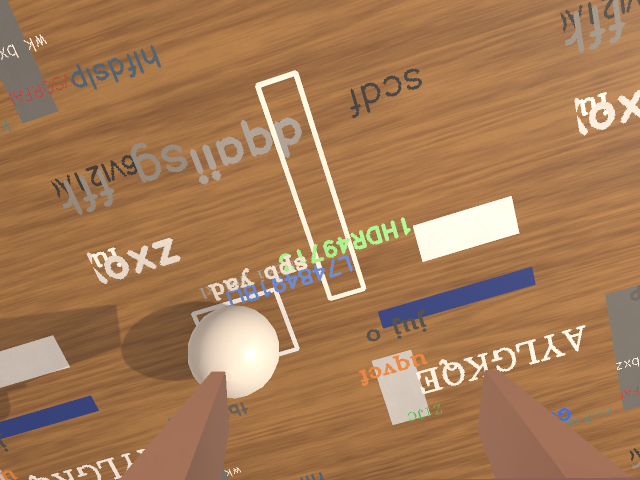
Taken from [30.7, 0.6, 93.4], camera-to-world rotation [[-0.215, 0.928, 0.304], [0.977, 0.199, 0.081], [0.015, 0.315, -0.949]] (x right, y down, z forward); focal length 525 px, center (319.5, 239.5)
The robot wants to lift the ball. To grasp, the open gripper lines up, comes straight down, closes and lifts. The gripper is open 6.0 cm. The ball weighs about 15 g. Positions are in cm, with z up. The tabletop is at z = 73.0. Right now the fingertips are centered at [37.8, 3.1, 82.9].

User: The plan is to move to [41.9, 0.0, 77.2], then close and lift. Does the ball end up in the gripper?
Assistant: No.

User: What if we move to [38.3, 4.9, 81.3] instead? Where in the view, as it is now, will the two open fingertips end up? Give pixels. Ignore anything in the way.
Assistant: [296, 391] and [517, 390]
